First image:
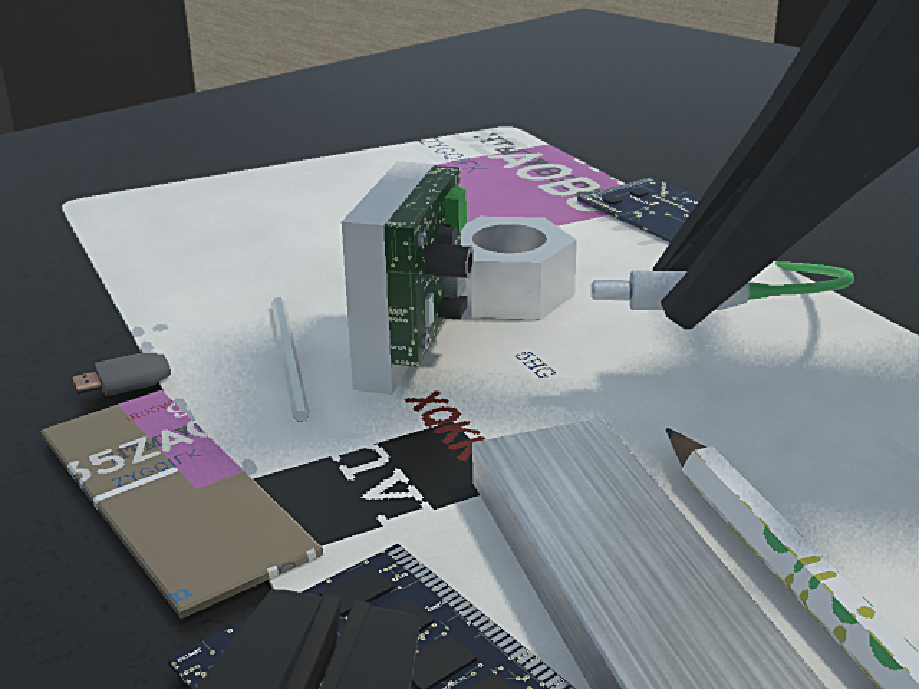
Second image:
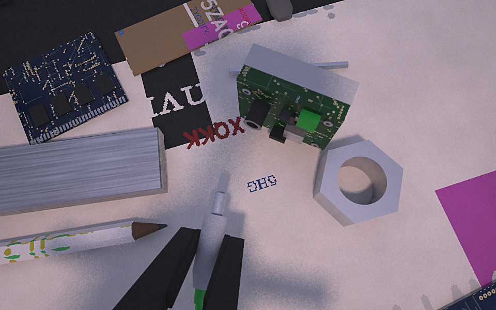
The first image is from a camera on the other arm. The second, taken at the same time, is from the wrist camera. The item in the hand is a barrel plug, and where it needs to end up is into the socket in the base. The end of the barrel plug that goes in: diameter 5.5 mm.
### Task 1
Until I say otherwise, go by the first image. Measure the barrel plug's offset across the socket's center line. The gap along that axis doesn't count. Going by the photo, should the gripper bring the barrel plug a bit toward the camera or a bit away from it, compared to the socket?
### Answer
A bit toward the camera, 1.5 mm.

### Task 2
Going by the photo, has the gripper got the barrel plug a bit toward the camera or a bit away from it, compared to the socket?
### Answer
A bit away from the camera, 1.5 mm.

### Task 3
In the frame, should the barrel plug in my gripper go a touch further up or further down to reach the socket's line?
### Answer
up

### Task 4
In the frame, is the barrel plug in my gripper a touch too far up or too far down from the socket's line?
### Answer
down

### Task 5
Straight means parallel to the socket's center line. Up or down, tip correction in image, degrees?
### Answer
Up 5°

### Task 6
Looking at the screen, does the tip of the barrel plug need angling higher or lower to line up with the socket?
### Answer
Higher

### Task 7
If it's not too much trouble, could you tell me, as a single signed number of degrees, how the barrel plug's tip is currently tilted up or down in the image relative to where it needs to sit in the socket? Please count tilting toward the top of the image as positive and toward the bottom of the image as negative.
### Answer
-5°

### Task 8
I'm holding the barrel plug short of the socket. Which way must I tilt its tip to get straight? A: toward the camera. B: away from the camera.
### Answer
B

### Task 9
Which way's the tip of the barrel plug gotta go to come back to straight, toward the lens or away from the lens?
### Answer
Away

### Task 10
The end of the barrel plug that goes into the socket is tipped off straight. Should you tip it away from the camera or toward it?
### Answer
away
